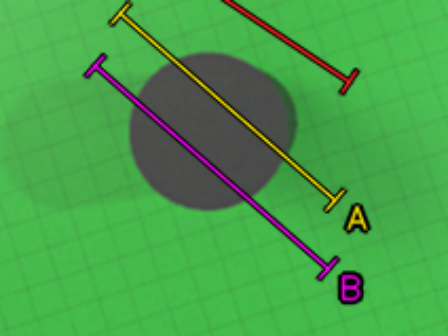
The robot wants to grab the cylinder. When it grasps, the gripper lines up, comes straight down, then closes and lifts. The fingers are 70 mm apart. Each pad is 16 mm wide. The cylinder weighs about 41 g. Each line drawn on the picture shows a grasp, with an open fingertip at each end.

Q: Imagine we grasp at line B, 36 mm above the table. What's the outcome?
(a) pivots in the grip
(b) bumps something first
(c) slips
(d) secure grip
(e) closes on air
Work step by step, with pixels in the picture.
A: Open fingertips: (95, 65) and (328, 268)
Way in: clear.
The fingers overlap it by 21 mm from their tips.
Width at the pads: 31 mm
Once gripped, the pads press on it head-on.
Weight: about 41 g
Center of mass: (226, 126), 9 mm horizontally from the middle of where it's gripped
The pads can hold that.
Answer: d
